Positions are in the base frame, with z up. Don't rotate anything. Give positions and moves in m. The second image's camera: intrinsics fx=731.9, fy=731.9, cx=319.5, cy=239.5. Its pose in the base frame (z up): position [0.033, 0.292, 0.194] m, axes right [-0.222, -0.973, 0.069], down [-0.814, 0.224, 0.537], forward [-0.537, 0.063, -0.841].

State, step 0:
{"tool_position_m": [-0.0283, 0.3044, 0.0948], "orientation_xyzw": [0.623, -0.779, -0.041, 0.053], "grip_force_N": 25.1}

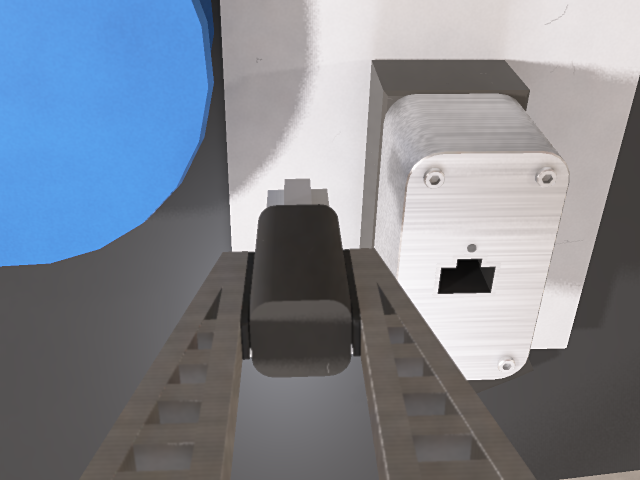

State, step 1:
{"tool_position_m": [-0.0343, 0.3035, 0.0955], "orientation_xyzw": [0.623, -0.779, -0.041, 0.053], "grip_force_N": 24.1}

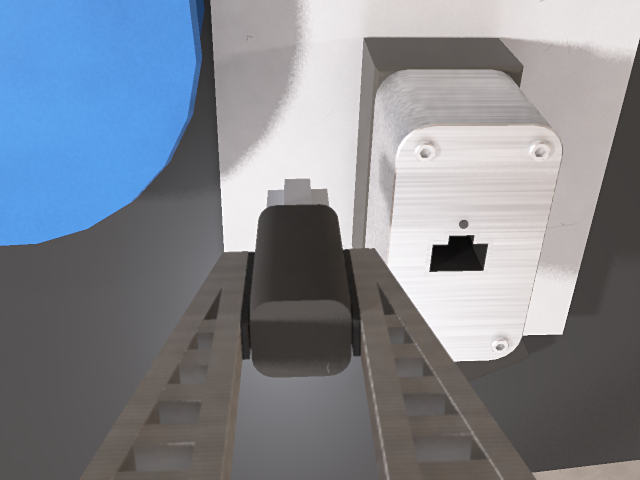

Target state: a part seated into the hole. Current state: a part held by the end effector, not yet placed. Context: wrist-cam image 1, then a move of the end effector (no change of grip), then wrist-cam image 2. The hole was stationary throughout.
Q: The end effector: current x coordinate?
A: -0.0343

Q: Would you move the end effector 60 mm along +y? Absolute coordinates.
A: [-0.0343, 0.3635, 0.0955]

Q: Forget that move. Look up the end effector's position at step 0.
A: [-0.0283, 0.3044, 0.0948]
